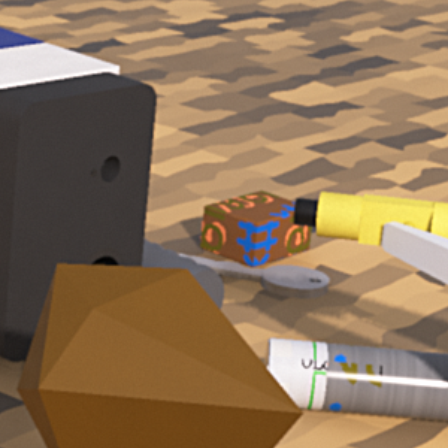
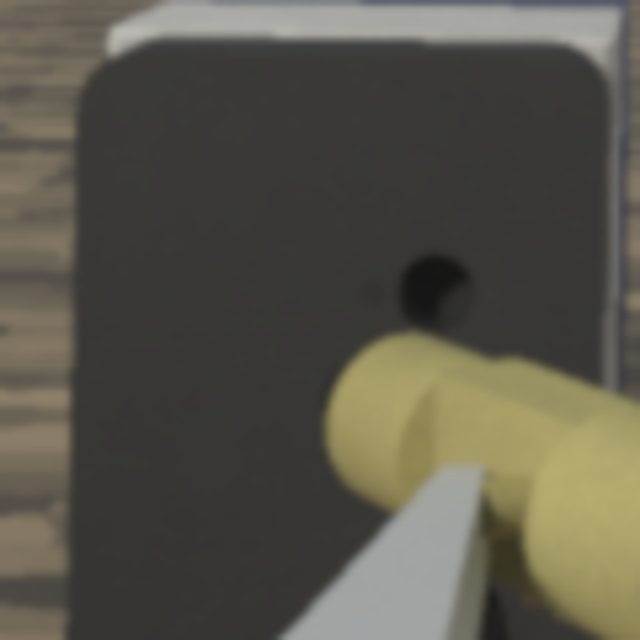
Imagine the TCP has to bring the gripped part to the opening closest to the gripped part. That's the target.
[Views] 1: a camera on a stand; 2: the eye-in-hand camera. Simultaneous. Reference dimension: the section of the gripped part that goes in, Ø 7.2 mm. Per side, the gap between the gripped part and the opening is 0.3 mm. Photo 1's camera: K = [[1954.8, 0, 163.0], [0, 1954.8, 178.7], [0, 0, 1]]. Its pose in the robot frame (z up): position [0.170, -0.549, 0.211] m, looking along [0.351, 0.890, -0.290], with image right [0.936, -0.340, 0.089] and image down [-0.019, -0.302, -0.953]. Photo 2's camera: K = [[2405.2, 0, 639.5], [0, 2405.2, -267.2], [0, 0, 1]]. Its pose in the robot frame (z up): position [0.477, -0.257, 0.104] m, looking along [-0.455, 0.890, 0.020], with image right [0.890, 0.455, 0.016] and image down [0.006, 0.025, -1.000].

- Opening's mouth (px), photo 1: [110, 169]
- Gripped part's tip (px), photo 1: [295, 211]
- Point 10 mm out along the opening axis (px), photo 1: [135, 178]
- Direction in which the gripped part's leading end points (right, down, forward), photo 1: [-0.98, -0.11, 0.17]
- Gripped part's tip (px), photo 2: [364, 401]
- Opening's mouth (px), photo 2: [435, 293]
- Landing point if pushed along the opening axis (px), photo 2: [449, 229]
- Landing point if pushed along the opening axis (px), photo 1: [115, 146]
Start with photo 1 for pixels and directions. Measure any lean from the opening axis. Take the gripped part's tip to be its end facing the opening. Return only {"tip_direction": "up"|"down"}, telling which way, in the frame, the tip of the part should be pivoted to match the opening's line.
{"tip_direction": "up"}
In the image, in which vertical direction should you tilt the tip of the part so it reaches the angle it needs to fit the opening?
Up
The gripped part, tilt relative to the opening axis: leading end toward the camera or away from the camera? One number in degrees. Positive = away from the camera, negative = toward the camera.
-30
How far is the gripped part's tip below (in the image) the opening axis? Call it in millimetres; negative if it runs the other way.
-6.4
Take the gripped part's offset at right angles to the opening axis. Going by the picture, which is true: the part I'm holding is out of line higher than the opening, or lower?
higher
